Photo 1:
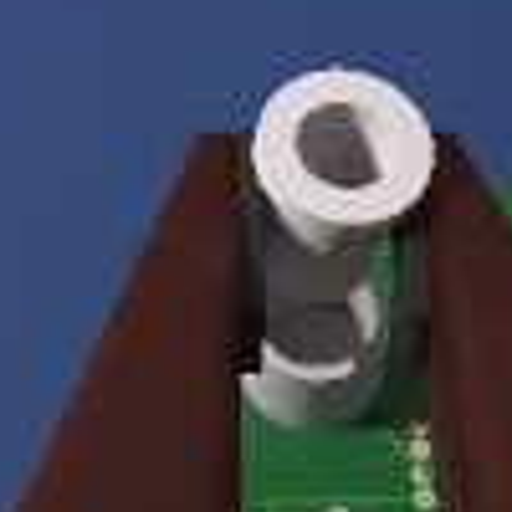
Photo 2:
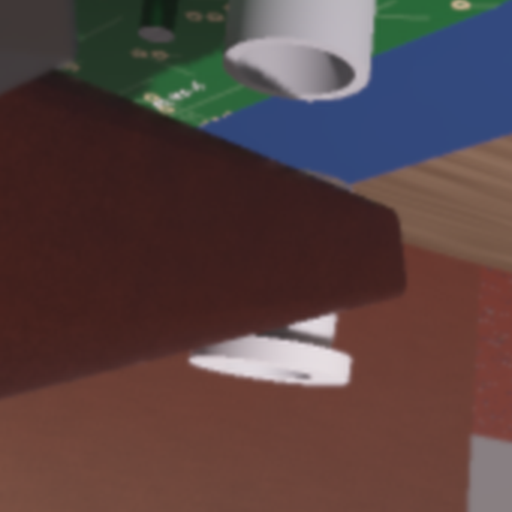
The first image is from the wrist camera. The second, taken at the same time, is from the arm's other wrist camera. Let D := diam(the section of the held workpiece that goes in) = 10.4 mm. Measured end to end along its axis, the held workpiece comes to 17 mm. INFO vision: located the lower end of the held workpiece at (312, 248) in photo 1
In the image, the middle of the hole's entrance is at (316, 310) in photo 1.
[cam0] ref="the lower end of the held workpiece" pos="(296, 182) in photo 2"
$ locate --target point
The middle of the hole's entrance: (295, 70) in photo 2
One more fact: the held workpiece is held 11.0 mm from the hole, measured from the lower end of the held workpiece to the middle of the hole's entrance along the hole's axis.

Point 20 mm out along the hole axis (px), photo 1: (326, 206)
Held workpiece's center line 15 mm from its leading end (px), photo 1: (340, 159)
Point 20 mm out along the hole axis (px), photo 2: (275, 277)
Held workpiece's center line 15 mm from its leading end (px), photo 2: (272, 346)
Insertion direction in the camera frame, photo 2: [0.06, -0.96, 0.29]
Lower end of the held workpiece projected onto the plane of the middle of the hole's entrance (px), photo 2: (306, 70)
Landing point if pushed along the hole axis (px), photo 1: (307, 303)
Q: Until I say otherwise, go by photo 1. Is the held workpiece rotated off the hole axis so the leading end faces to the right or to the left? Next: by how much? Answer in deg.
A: Left, 6 degrees
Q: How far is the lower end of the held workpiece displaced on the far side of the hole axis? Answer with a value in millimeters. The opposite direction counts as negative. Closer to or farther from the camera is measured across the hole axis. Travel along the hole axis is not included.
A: +1
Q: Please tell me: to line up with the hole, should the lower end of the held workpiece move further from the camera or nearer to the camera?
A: Nearer
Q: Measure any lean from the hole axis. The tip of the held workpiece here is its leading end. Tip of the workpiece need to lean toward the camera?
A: No
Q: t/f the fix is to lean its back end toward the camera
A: true
